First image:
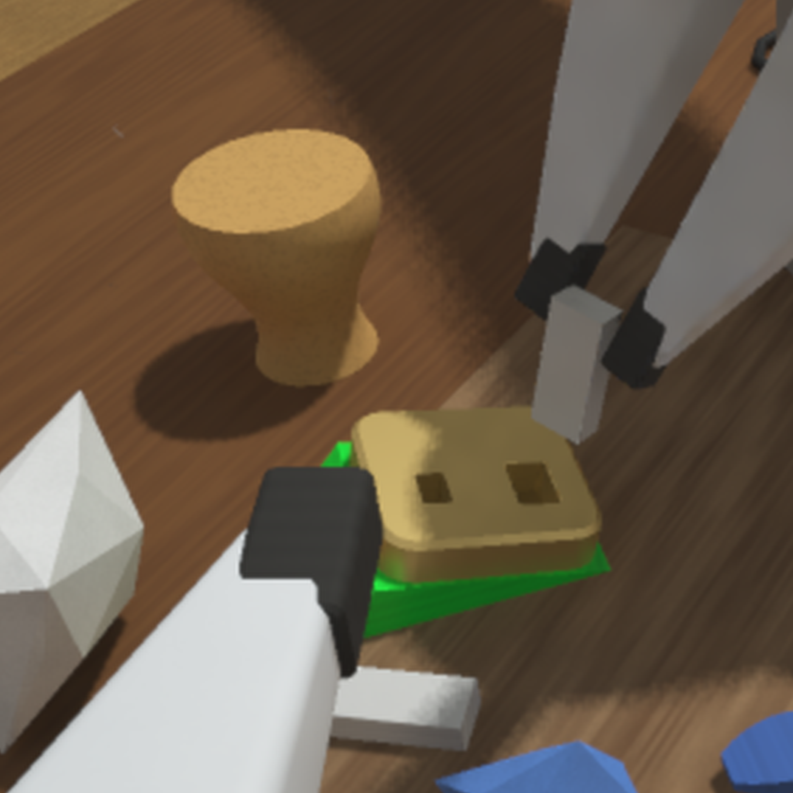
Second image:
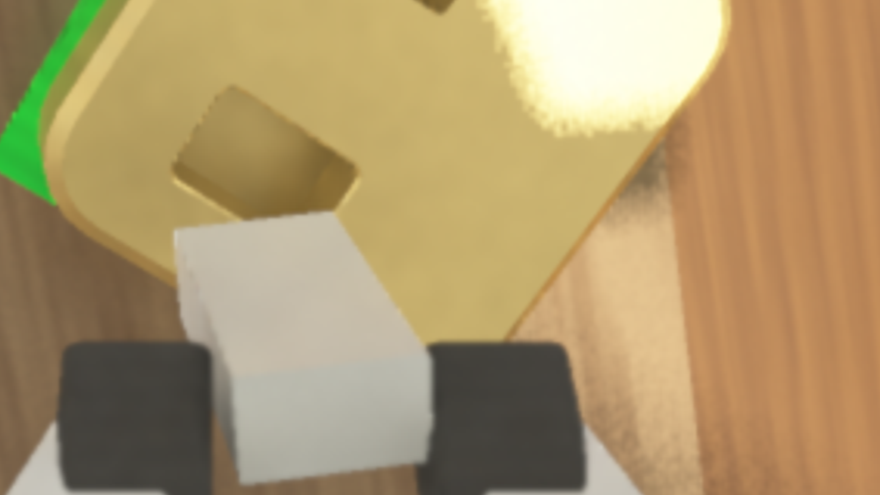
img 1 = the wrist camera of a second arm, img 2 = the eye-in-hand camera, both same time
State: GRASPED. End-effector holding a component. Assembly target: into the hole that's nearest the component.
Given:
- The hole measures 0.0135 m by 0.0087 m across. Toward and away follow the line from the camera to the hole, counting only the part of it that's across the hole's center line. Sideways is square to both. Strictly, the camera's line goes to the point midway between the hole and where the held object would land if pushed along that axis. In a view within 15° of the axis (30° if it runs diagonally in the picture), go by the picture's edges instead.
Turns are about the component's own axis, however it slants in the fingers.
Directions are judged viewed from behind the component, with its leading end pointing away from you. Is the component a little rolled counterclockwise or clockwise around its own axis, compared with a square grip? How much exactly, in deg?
4 deg counterclockwise
